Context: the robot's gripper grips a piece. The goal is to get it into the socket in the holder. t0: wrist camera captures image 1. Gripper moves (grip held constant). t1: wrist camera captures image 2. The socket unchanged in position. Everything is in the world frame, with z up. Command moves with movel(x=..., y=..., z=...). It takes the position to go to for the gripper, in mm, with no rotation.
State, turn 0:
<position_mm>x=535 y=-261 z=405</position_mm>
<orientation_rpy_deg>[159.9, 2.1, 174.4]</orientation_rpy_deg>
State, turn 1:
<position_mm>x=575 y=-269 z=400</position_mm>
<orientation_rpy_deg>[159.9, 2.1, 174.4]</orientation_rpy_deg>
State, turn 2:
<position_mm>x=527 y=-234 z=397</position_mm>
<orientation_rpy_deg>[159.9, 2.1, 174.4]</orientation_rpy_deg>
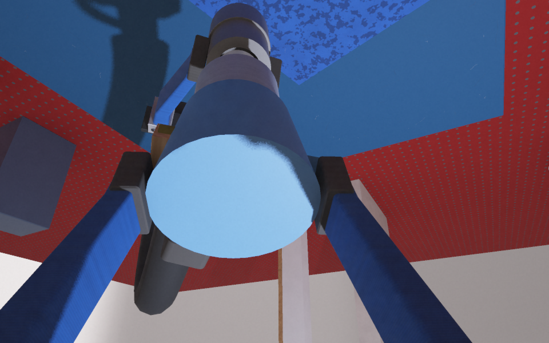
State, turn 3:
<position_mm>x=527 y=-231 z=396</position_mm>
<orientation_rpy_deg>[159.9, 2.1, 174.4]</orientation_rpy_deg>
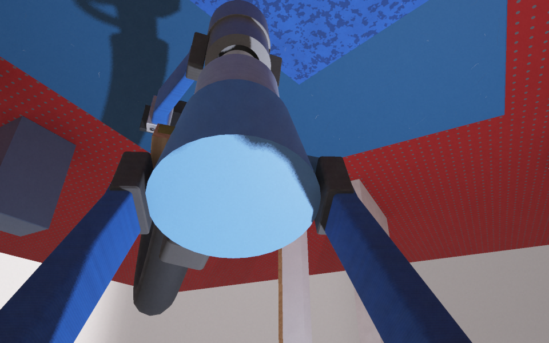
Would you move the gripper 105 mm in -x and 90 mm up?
movel(x=422, y=-231, z=486)
